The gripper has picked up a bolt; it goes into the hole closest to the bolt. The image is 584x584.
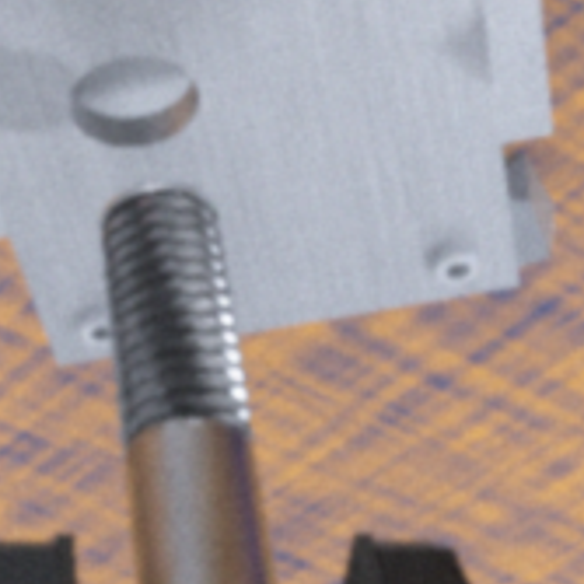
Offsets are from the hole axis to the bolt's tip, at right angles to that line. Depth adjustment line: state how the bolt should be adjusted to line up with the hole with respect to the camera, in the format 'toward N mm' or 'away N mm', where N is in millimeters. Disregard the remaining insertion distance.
toward 1.8 mm

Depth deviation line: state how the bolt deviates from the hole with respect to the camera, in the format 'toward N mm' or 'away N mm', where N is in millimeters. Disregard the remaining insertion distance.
away 1.8 mm

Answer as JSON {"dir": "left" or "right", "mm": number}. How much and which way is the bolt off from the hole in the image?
{"dir": "right", "mm": 0.7}

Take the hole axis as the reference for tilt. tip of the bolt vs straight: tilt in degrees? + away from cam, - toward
-4°
